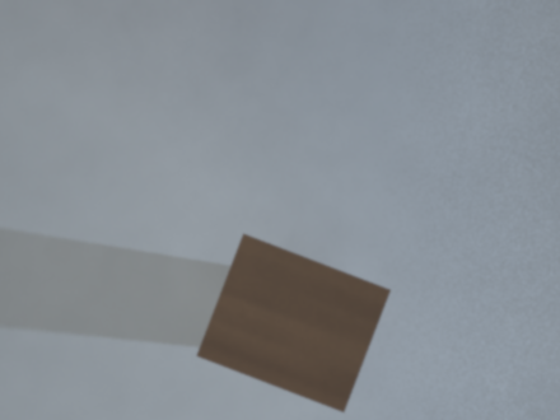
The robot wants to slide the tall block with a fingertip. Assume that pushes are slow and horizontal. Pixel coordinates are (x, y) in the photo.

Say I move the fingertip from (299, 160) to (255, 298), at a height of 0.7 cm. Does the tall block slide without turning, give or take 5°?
No
